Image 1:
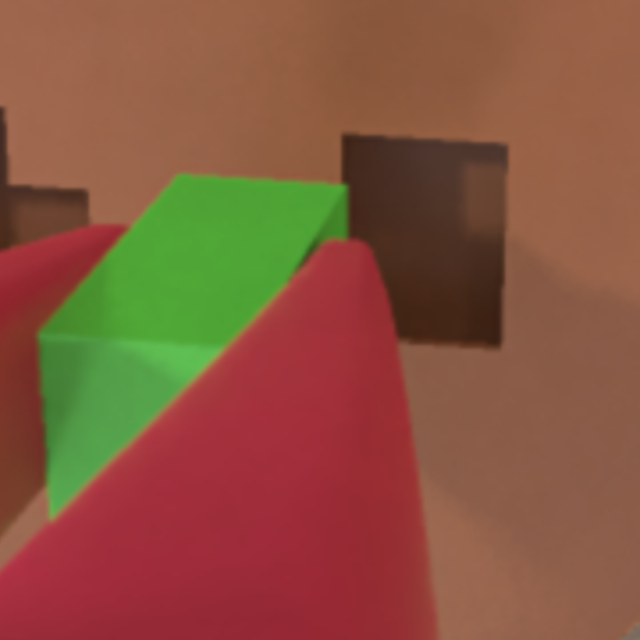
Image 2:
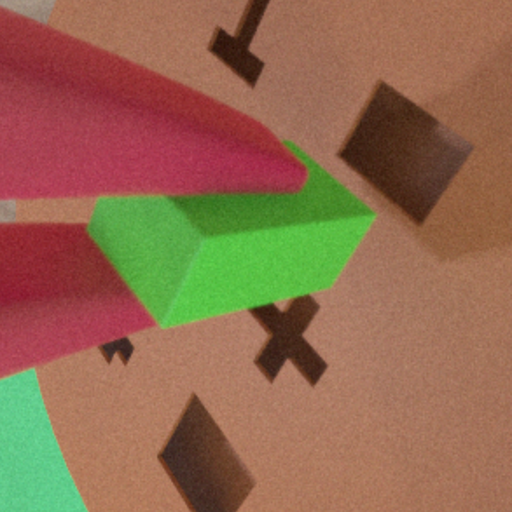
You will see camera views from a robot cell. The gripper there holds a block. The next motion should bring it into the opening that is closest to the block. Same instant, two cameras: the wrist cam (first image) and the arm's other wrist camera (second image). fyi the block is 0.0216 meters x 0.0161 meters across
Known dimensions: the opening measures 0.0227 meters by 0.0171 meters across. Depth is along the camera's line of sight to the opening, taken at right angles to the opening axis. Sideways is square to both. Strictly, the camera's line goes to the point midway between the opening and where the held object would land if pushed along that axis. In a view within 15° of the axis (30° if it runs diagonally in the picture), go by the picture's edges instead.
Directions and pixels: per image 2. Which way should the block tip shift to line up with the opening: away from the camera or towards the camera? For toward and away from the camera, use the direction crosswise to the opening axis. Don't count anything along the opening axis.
Towards
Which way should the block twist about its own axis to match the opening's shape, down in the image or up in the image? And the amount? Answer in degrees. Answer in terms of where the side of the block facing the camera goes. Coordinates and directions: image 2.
0.0 degrees
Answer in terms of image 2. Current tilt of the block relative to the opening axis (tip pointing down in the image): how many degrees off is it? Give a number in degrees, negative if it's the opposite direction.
-1.4
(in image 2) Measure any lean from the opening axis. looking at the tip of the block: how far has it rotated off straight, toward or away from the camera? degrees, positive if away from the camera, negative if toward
+1.6°
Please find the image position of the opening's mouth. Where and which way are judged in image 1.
x=423, y=243
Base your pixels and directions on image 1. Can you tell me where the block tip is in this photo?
x=265, y=284
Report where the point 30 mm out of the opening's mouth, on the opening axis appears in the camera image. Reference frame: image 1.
x=368, y=353
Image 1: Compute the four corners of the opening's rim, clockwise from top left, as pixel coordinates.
x=341, y=133, x=508, y=143, x=501, y=350, x=341, y=339
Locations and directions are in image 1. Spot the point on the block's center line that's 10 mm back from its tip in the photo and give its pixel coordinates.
x=238, y=326
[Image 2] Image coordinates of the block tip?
x=311, y=212
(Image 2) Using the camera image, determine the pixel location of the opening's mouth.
x=398, y=151
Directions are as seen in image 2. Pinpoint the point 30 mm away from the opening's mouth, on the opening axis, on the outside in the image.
x=285, y=150
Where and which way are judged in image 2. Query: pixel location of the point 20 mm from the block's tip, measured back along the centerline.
x=229, y=222
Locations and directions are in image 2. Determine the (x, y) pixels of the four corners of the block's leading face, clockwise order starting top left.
x=291, y=139, x=378, y=214, x=331, y=287, x=254, y=211
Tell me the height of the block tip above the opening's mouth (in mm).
15.1 mm
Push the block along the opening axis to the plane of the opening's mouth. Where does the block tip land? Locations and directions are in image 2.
x=363, y=208
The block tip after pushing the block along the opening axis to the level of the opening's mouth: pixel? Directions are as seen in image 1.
x=300, y=234
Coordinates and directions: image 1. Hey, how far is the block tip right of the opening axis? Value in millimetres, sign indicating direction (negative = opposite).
-11.4
